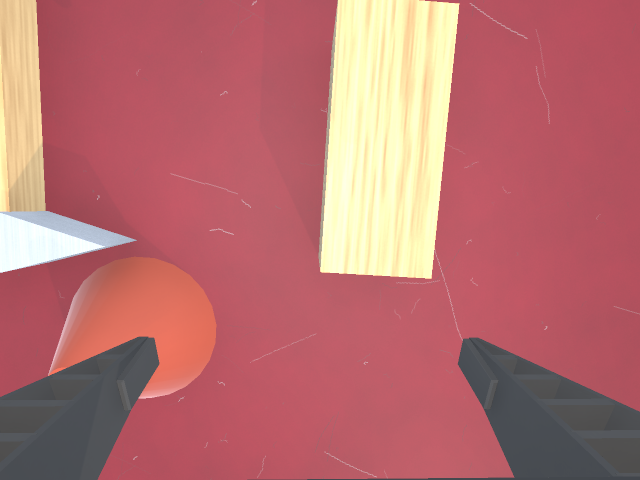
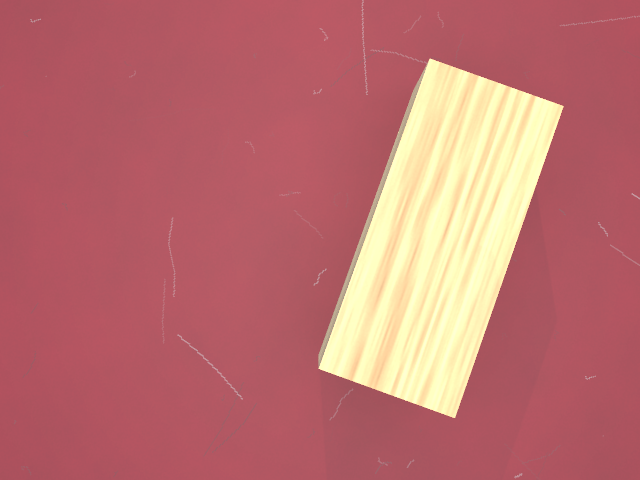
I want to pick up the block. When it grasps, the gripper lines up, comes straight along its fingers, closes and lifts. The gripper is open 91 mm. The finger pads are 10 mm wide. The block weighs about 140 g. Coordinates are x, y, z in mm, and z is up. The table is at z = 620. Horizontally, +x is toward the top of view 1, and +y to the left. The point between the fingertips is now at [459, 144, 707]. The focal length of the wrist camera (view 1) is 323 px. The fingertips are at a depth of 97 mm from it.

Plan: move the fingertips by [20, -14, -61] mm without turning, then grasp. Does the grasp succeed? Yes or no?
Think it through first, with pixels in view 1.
Open fingertips: [244, 254] and [432, 256]
Their height above the table: 26 mm
Way in: clear.
The fingers overlap it by 18 mm from their tips.
Width at the pads: 49 mm
Once gripped, the pads press on it about 5° from head-on.
Weight: about 140 g
Center of mass: [377, 151]
The pads can hold that.
Answer: Yes

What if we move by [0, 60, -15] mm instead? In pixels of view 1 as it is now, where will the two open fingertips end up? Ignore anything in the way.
[1, 331] and [268, 332]

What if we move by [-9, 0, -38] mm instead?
[202, 329] and [418, 330]

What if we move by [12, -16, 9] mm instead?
[198, 320] and [533, 322]

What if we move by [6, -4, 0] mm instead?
[168, 331] and [472, 332]

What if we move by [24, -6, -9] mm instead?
[186, 264] and [470, 266]

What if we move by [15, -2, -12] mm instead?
[179, 291] and [453, 293]
